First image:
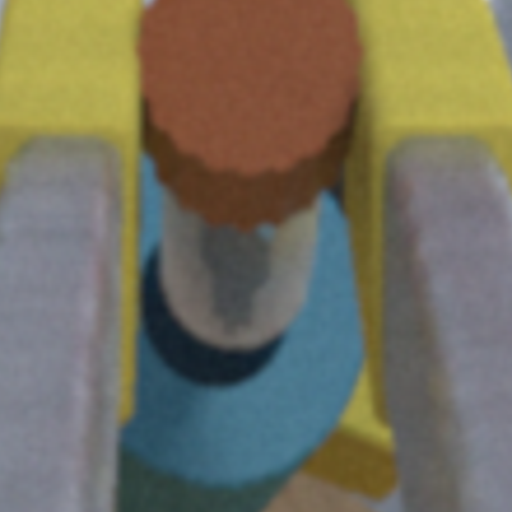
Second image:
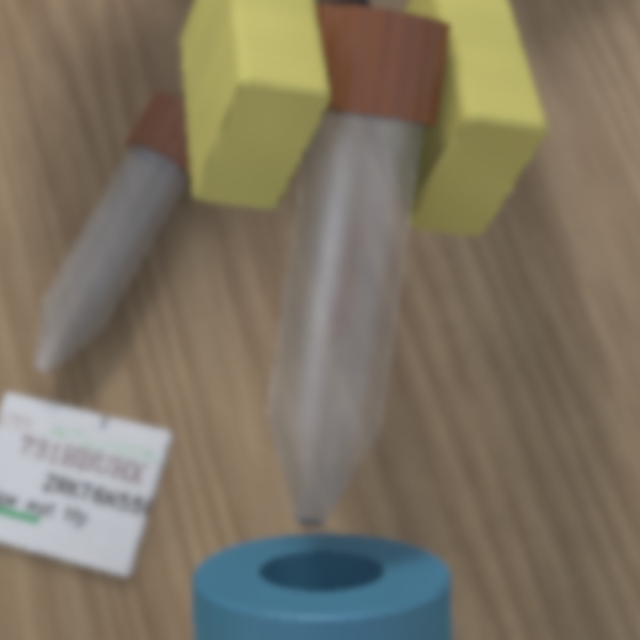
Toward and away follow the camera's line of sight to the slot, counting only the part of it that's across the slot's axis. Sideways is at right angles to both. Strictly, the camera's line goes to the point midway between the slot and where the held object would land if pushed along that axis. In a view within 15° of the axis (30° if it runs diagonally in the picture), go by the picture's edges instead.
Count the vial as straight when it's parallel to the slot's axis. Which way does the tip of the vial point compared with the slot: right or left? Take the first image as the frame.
Right
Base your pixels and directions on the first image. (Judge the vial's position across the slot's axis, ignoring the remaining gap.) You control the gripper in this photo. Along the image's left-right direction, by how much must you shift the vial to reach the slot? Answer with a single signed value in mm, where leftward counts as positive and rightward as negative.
+1.4 mm
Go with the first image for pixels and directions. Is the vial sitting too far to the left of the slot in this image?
No
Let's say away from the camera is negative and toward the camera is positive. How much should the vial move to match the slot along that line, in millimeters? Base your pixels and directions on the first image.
-0.8 mm
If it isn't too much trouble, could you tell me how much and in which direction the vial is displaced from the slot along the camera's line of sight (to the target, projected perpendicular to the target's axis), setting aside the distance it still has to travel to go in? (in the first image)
0.8 mm toward the camera
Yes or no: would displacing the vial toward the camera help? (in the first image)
No
